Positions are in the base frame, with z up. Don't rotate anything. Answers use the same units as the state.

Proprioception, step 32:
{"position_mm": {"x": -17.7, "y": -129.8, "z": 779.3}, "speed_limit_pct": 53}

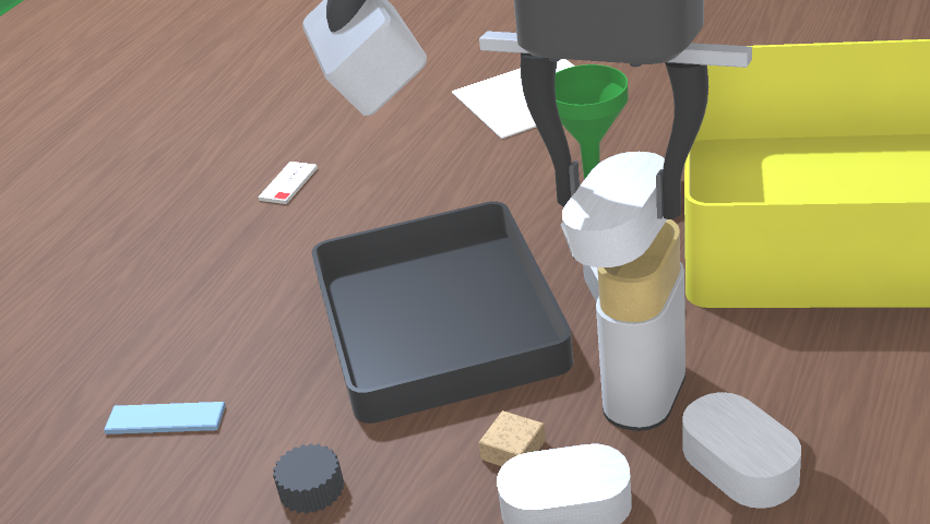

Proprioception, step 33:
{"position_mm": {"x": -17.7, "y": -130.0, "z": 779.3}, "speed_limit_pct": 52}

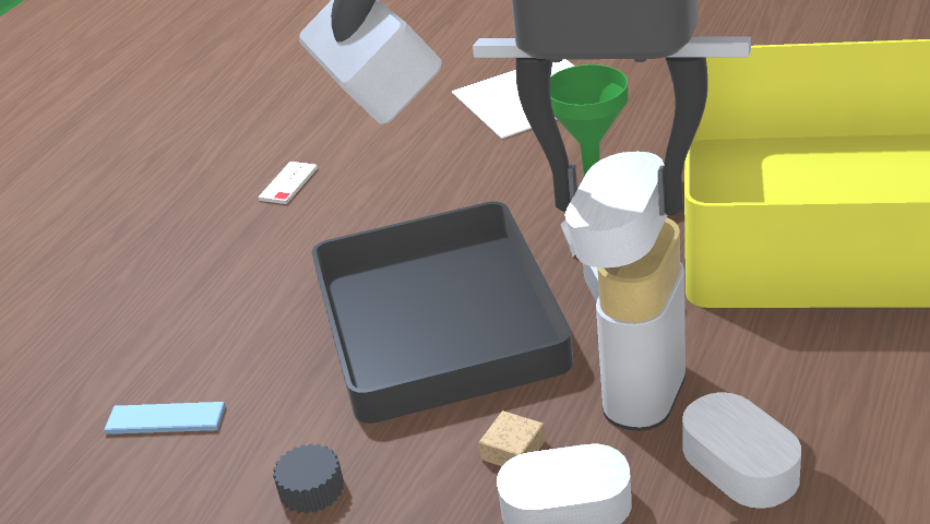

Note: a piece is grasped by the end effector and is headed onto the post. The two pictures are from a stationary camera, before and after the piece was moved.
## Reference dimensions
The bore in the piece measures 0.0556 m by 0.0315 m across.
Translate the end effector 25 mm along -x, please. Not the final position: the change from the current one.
{"x": -25.0, "y": 0.0, "z": 0.0}
